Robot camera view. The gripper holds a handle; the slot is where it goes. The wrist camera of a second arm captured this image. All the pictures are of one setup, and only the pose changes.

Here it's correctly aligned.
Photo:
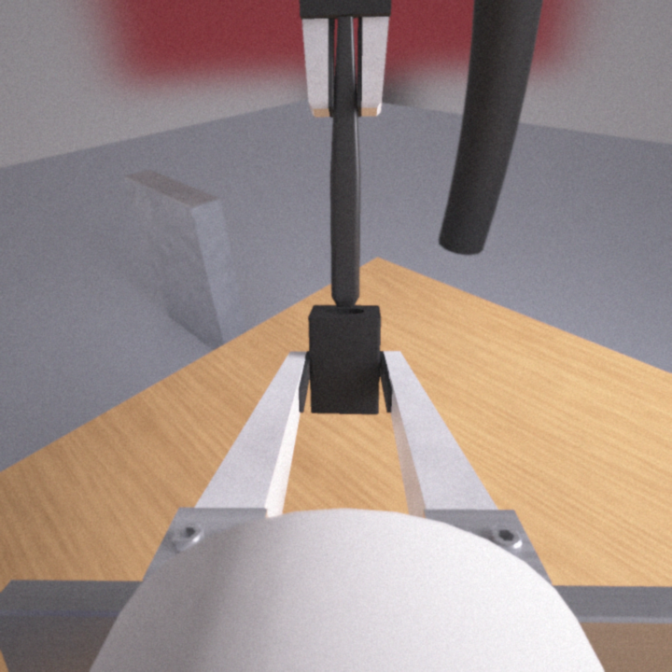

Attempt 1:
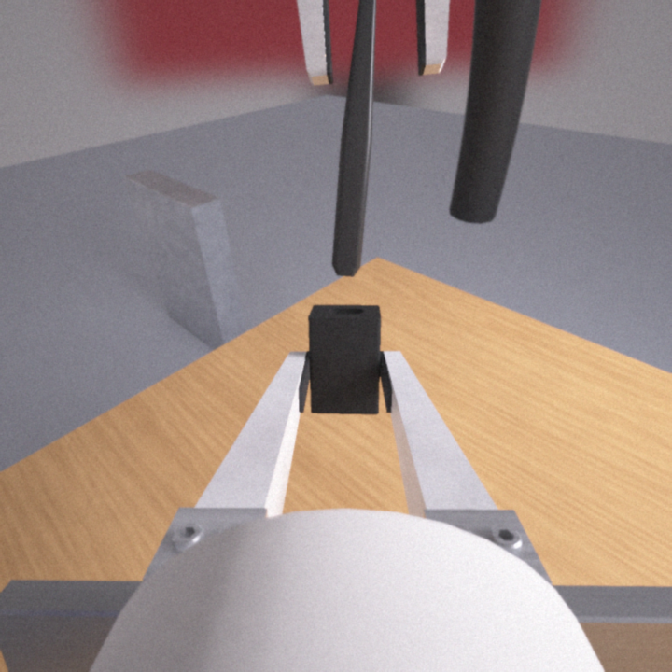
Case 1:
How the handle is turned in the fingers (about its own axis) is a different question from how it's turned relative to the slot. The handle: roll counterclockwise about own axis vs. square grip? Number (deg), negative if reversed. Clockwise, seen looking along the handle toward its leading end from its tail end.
0
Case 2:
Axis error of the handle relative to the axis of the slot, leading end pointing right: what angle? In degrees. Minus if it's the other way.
-5
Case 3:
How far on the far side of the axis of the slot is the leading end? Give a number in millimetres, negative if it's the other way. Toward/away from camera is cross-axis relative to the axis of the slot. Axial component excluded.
0
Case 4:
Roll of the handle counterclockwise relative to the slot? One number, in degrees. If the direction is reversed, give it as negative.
0
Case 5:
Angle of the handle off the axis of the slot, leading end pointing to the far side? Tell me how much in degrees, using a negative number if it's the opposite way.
-3
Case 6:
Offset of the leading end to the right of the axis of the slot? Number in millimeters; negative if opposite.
0
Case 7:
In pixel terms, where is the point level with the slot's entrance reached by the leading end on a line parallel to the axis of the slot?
x=345, y=311

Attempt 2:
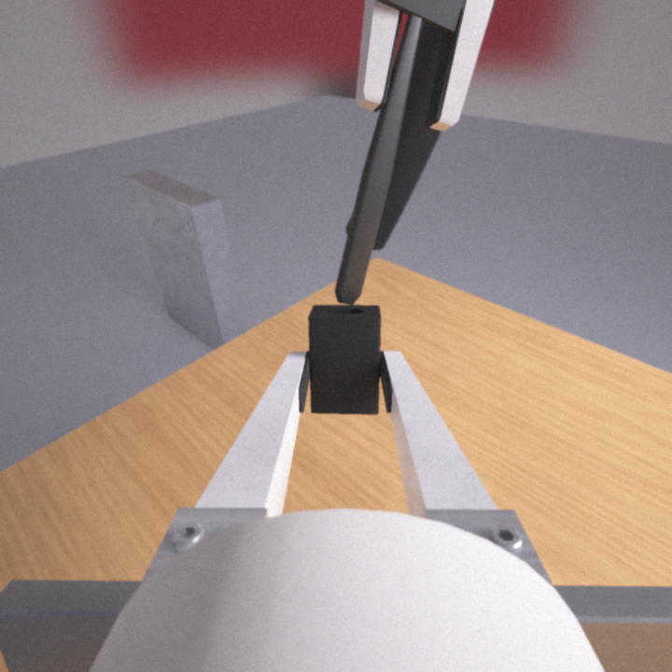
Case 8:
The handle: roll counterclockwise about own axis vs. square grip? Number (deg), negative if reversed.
11
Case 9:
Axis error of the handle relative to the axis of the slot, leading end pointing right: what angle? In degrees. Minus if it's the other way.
-13
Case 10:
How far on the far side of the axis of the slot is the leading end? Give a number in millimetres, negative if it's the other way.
0
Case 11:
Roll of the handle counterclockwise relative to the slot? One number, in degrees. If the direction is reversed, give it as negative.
26
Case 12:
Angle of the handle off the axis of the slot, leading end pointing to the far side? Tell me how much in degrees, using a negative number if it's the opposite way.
2
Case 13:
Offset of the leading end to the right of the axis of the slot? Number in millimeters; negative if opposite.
0
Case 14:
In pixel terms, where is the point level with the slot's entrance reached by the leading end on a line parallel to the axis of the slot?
x=345, y=311
